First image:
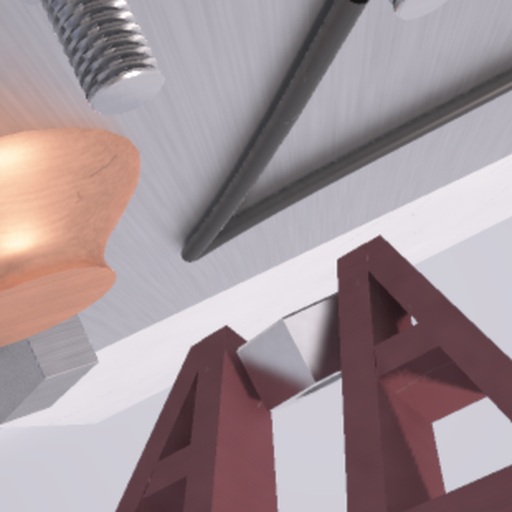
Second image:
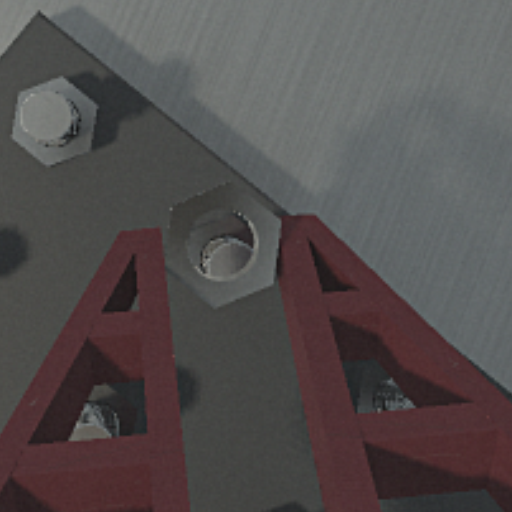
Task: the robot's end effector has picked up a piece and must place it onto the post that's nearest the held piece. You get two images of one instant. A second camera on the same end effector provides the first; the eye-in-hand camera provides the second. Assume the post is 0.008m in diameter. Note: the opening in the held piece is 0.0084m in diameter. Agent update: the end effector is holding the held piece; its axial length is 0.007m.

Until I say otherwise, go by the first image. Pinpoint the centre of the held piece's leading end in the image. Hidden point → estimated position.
(301, 318)
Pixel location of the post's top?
(128, 94)
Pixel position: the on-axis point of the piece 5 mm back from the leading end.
(325, 363)
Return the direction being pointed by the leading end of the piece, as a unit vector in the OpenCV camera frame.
[-0.46, -0.88, 0.09]
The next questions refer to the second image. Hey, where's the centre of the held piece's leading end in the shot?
(219, 242)
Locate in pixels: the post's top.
(234, 268)
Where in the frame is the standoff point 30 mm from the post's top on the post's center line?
(255, 288)
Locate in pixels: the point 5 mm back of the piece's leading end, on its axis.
(222, 244)
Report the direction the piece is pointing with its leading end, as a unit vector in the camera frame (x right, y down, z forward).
[0.00, 0.07, 1.00]
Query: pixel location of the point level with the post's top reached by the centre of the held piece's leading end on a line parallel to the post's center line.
(206, 232)
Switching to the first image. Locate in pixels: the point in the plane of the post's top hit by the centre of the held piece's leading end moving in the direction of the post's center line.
(187, 83)
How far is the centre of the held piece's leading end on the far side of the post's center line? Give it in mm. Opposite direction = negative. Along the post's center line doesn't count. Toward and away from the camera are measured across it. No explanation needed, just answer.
3
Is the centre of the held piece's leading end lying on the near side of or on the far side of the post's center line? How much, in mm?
far side, 3 mm
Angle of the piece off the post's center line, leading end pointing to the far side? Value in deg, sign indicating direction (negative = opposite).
0
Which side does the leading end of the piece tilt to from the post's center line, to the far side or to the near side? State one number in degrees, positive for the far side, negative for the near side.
0
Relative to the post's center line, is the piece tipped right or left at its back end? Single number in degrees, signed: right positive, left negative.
1
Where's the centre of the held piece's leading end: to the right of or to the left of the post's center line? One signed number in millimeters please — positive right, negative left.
6
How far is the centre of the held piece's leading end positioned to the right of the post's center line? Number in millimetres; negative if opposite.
6
